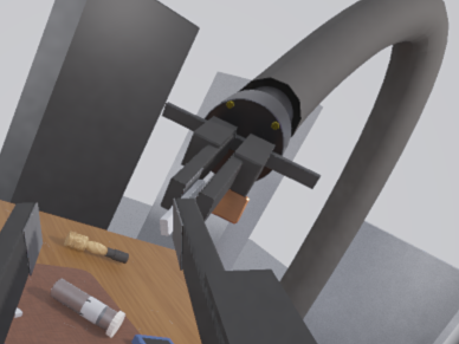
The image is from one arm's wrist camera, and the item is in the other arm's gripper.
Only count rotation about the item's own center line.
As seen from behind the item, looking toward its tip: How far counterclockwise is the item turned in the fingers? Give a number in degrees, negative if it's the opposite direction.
-26

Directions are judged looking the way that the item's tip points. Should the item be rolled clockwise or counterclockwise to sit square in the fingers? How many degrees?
counterclockwise, 26°
